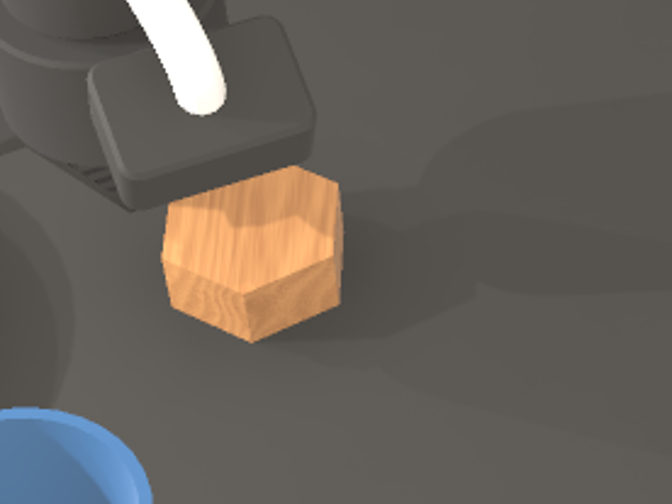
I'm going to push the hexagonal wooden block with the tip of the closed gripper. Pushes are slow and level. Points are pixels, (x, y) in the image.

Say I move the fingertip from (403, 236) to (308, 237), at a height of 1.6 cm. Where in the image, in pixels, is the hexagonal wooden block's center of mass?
(254, 245)

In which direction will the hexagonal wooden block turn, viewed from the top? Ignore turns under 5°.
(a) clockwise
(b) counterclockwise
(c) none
c
